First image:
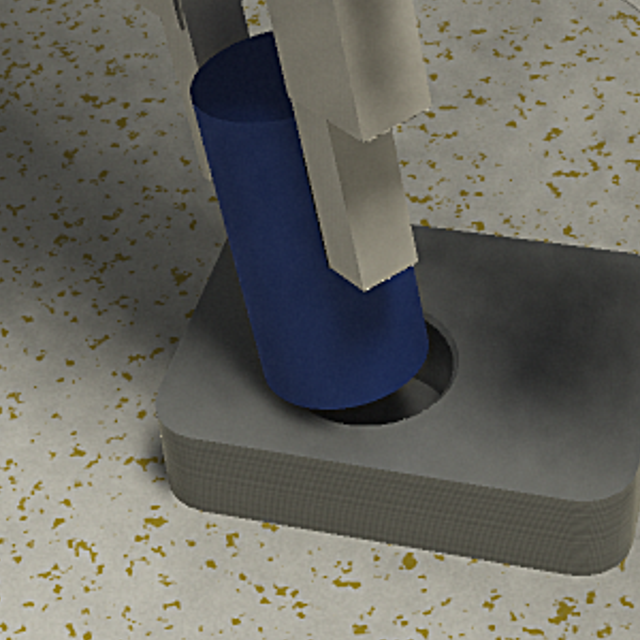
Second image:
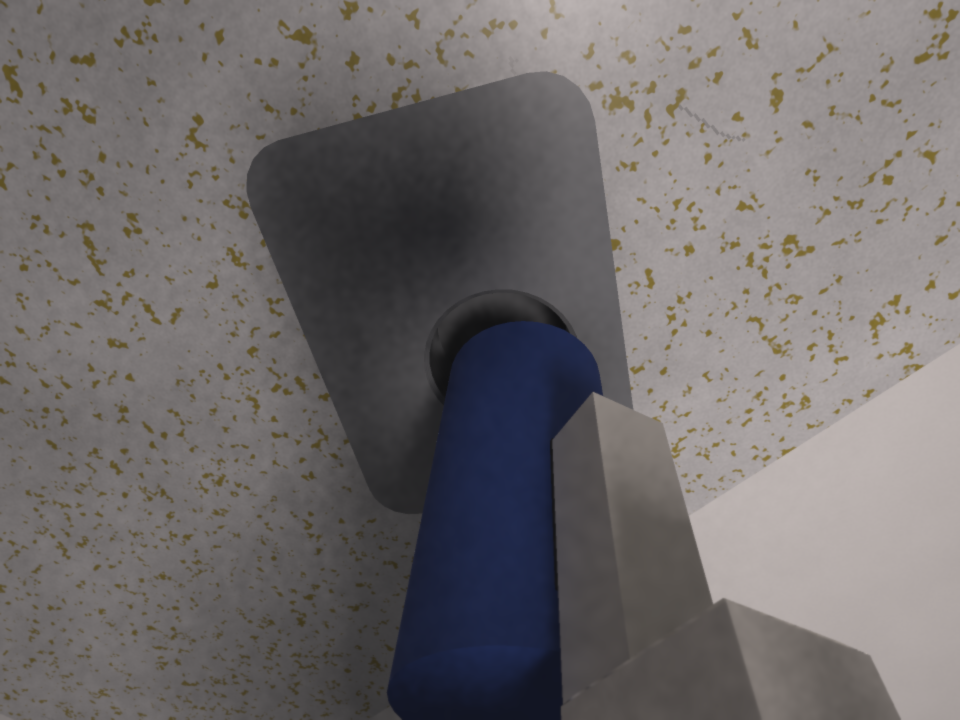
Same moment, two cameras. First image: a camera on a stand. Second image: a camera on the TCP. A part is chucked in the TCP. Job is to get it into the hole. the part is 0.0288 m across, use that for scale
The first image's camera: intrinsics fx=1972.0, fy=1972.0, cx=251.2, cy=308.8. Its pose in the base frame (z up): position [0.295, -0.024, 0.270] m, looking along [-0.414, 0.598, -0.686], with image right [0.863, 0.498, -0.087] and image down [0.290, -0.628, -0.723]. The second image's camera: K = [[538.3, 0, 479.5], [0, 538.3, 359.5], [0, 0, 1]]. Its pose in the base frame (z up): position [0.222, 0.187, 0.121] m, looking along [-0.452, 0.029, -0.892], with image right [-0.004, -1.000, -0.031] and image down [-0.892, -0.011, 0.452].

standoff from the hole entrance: 4.3 mm
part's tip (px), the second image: (524, 384)
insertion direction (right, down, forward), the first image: [0.09, 0.72, 0.69]
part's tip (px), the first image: (345, 355)
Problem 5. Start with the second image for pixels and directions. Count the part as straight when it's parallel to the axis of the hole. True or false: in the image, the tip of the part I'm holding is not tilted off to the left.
True
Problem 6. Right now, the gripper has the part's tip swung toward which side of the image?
Right
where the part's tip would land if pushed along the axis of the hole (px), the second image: (523, 373)
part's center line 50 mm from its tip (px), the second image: (518, 650)
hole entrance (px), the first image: (369, 360)
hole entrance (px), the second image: (502, 363)
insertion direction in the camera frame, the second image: [0.03, -0.45, 0.89]
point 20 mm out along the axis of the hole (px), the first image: (363, 276)
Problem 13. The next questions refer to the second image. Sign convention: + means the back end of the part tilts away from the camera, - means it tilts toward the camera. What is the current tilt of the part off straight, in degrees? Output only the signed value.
+10
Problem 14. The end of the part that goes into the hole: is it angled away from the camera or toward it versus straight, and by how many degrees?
Toward the camera, 10°
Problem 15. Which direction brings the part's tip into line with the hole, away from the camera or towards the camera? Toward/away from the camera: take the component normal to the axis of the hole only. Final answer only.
towards
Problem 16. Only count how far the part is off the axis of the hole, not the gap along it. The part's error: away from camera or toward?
Away from the camera.
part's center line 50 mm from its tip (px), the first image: (288, 107)
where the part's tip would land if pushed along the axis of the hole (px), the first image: (346, 372)
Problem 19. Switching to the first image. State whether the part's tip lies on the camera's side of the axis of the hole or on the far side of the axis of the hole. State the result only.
camera's side
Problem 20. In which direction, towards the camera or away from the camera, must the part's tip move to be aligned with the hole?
away
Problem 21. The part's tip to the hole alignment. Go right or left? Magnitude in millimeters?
right, 4.0 mm
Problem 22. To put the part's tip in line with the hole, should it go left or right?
right
